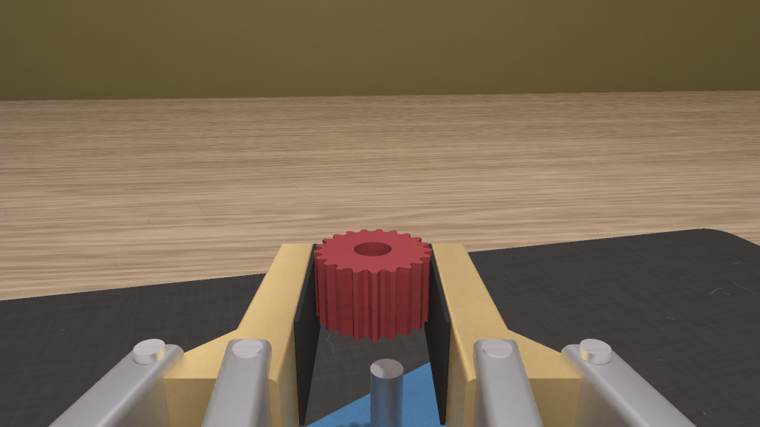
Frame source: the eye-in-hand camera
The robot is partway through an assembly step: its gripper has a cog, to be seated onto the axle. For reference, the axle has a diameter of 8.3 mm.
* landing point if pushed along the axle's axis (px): (373, 370)
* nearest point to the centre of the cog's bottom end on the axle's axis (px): (387, 309)
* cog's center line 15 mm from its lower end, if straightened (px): (373, 253)
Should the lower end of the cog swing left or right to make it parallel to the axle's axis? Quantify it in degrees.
left, 0.4 deg
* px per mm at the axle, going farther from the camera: 2.4
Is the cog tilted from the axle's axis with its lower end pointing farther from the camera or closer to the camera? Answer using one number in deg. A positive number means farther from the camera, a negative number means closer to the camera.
-1.4
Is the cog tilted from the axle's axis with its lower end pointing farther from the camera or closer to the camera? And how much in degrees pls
closer, 1.4 deg
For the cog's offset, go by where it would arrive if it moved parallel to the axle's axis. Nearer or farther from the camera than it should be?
nearer
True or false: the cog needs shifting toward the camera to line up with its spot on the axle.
False
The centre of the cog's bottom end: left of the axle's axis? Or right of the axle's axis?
left
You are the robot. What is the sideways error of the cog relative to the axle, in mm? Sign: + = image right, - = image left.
-3.4 mm
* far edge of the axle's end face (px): (386, 358)
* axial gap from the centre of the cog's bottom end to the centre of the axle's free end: 16.6 mm
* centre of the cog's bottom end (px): (373, 311)
